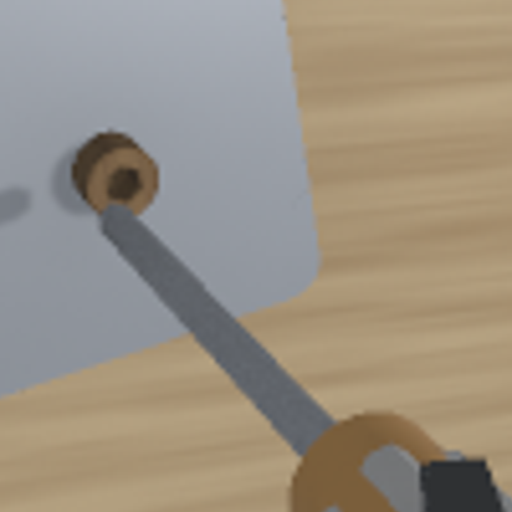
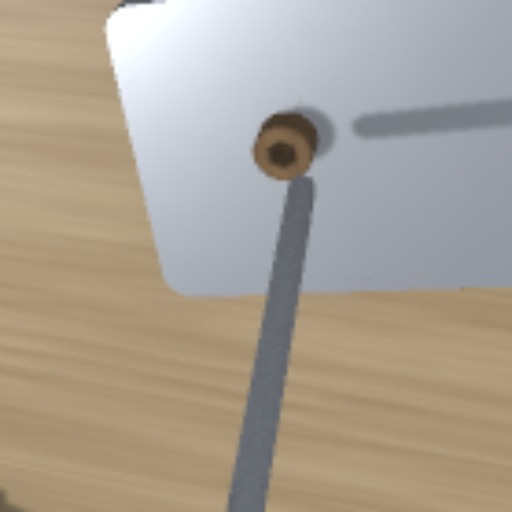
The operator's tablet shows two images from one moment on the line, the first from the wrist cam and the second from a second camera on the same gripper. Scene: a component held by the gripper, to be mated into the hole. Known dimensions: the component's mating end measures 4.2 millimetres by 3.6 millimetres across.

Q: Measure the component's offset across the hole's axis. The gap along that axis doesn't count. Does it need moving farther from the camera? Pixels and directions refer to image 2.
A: Yes.
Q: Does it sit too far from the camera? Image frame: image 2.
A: No.
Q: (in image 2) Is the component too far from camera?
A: No
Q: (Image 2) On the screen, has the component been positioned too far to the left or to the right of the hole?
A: It has been positioned too far to the right.
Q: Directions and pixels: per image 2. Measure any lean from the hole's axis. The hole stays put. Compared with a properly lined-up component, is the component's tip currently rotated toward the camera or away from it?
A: The tip is rotated 4° toward the camera.
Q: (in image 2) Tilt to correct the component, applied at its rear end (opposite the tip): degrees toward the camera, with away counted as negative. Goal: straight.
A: 4°
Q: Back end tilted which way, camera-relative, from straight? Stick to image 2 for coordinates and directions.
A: Away from the camera.
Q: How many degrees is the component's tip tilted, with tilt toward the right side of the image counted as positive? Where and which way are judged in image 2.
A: -4°
